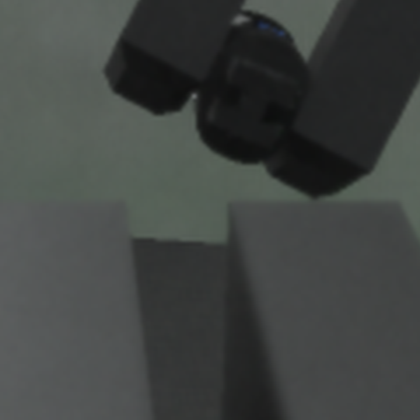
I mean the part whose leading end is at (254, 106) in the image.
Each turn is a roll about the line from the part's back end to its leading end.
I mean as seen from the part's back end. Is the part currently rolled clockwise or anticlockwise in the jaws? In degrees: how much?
clockwise, 5°
